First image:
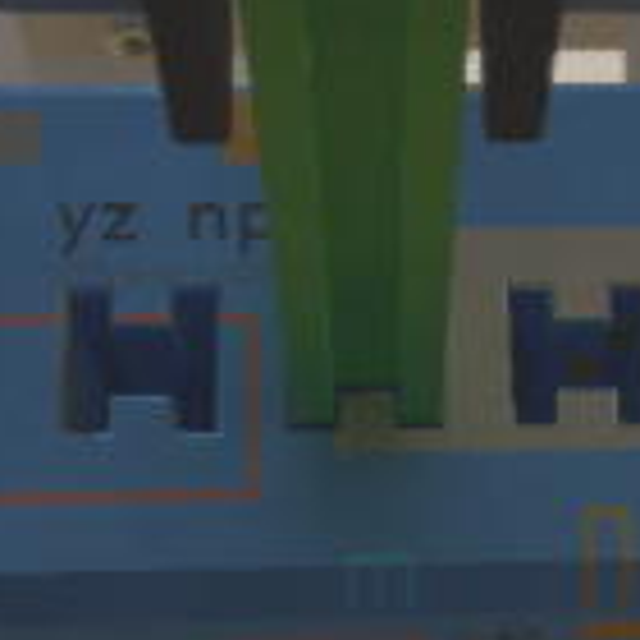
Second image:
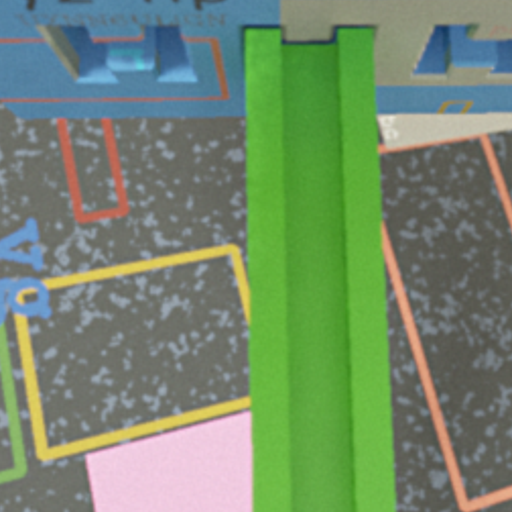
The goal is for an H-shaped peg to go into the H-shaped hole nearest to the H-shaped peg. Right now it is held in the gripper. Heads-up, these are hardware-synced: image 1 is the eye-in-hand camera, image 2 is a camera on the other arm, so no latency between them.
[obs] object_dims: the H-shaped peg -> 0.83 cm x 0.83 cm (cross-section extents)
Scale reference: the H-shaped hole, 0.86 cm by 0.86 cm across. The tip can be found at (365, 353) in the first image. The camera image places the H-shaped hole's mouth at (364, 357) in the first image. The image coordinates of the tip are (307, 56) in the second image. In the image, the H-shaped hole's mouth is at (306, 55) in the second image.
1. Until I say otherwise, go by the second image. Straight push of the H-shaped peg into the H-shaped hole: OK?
Yes. It's lined up and straight, so guide it straight in.
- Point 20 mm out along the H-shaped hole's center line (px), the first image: (358, 151)
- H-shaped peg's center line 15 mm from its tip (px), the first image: (361, 208)
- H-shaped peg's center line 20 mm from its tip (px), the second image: (315, 341)
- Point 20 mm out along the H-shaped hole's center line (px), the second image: (314, 339)
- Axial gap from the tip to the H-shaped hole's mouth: 0.2 mm
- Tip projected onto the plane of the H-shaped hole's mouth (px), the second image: (307, 54)
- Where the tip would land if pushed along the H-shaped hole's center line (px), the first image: (365, 354)
